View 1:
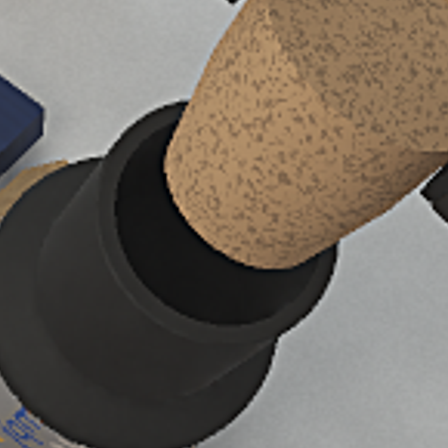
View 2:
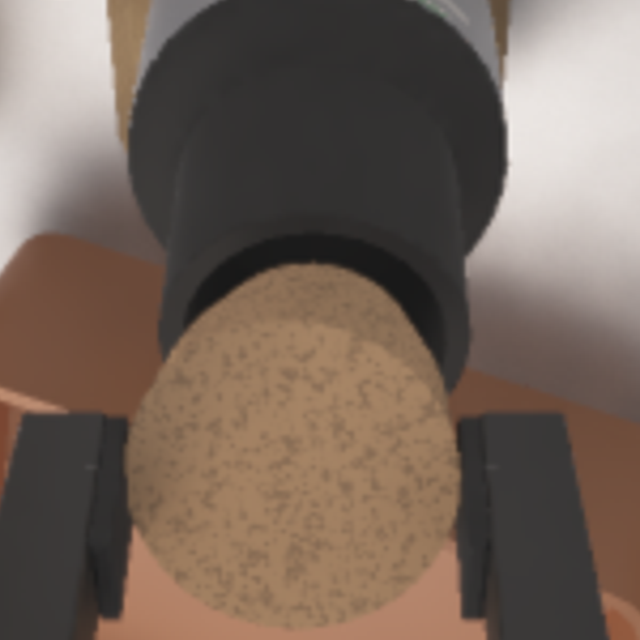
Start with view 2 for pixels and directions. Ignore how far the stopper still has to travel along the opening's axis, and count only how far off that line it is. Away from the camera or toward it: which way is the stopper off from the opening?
toward
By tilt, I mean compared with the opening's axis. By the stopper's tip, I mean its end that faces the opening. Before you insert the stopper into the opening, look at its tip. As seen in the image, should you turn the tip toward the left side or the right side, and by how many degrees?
The left side, 3 degrees
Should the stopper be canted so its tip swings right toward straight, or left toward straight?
Left
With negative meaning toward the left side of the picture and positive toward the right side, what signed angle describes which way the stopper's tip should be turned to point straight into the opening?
-3°
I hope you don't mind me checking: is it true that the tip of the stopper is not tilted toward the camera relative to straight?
Yes
